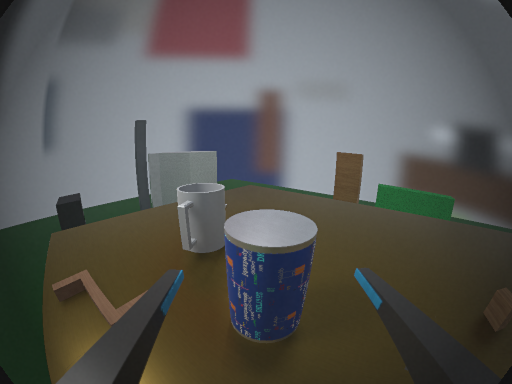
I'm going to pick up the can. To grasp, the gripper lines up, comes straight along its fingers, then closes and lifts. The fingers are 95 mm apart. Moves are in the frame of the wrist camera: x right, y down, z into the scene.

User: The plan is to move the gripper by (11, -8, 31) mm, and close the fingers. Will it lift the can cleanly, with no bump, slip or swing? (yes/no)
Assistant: no

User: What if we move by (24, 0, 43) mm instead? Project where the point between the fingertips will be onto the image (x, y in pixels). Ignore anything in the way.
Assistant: (300, 251)

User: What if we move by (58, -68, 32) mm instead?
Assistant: (349, 158)

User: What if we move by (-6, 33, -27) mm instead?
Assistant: (261, 360)

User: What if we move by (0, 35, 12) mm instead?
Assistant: (269, 317)

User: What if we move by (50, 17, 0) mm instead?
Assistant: (354, 295)

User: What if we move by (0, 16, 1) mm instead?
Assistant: (271, 302)

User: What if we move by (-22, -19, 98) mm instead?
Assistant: (242, 217)

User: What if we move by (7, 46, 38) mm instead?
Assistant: (275, 308)
